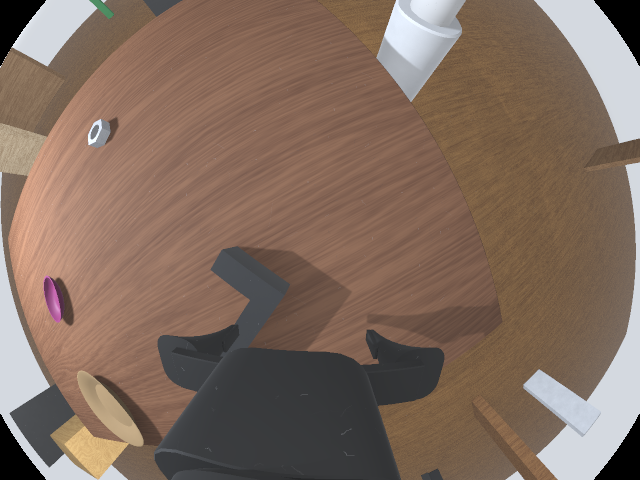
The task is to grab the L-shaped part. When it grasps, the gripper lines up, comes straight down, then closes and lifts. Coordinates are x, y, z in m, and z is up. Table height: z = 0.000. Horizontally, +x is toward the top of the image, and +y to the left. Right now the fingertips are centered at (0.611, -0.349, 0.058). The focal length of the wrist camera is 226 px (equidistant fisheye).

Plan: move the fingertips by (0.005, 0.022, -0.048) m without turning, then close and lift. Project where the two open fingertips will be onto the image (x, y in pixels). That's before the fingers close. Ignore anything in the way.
(232, 298) and (327, 302)

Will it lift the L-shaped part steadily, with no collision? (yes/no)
yes

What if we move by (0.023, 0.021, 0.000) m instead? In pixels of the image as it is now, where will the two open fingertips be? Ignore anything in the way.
(206, 293) and (333, 301)

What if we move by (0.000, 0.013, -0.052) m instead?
(245, 303) and (338, 307)
